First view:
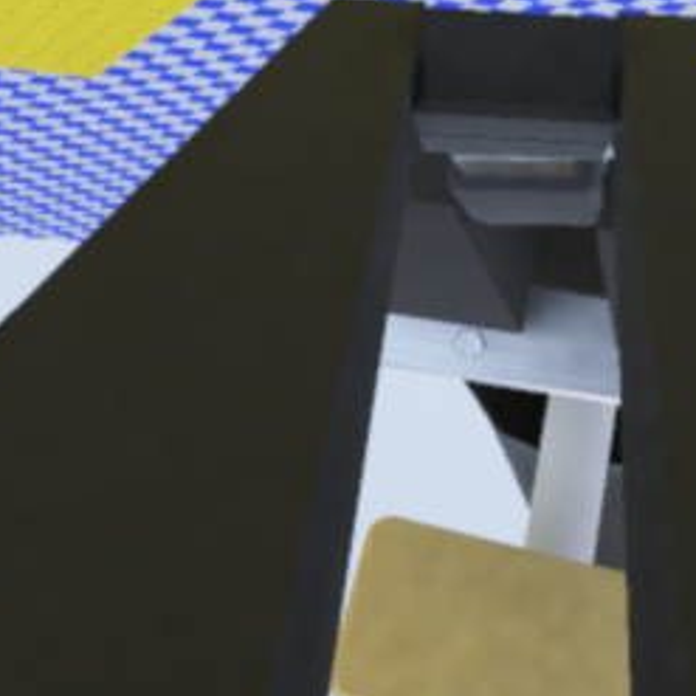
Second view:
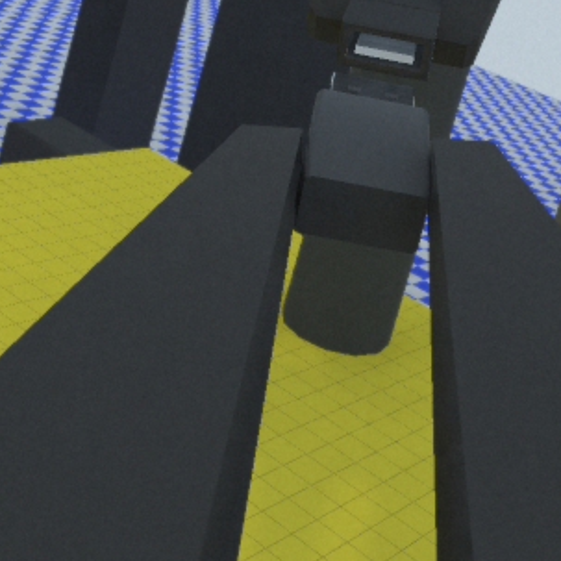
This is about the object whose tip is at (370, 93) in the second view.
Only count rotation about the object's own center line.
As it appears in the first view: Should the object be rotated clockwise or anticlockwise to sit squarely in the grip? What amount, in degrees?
Clockwise, 7°
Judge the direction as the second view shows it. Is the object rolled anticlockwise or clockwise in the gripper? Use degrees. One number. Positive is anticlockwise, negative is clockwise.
-7
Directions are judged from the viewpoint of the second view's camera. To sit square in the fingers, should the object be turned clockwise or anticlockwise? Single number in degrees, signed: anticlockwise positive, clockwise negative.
7
